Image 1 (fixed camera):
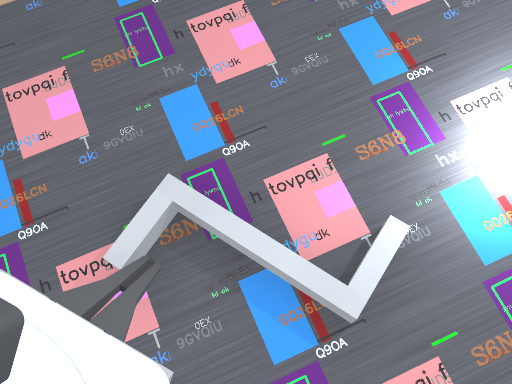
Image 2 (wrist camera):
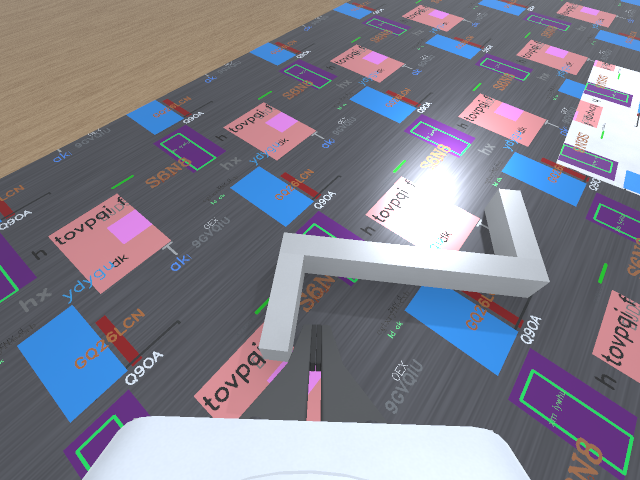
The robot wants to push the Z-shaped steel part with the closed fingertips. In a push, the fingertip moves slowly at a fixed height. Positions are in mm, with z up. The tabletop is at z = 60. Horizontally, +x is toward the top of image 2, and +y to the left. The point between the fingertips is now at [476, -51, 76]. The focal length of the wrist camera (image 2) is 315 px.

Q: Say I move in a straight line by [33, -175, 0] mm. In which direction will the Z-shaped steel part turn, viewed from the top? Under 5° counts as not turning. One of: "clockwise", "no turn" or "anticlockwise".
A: no turn

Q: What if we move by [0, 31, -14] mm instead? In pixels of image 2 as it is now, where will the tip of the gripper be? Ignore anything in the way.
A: [260, 335]

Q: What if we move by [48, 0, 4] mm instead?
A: [317, 246]

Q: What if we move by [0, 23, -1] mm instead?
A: [272, 328]
